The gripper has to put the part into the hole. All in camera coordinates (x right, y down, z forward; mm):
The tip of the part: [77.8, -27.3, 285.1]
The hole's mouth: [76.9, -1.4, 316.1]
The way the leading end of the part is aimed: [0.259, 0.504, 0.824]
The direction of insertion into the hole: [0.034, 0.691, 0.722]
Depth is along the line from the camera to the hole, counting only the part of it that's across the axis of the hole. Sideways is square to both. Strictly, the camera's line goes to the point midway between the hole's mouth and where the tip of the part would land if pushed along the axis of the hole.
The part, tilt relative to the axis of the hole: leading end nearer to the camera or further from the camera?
Further
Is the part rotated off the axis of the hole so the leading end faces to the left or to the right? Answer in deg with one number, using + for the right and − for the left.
8.8
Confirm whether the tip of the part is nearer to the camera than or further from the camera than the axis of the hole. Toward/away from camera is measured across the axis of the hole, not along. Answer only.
Nearer
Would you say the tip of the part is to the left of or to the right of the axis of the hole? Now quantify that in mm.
Right, 3.0 mm
